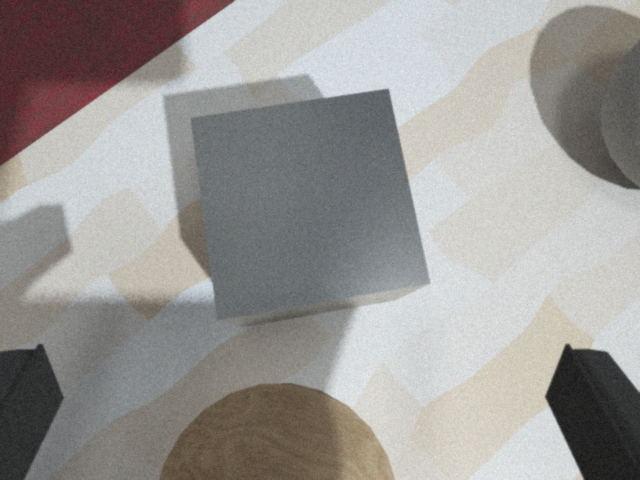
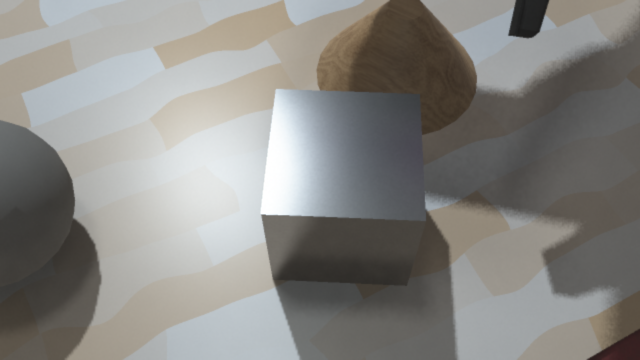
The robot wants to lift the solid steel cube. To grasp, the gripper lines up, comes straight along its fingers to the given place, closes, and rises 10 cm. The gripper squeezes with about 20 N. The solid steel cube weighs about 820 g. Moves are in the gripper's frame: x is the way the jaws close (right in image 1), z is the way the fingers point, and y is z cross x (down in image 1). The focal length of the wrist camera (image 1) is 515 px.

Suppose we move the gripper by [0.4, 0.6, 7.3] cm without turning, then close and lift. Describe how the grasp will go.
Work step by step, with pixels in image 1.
Open fingertips: [176, 194] and [464, 196]
Their height above the table: 1.3 cm
Way in: clear.
The fingers overlap it by 5.1 cm from their tips.
Width at the pads: 4.9 cm
Once gripped, the pads press on it head-on.
Weight: about 820 g
Center of mass: [307, 222]
The pads can hold that.
Answer: It's held firmly, and lifts cleanly.

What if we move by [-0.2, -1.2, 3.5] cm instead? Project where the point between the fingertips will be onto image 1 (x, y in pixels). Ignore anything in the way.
[299, 208]

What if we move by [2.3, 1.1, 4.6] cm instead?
[397, 265]

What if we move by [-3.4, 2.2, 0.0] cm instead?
[128, 451]

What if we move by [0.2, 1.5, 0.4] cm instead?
[318, 410]
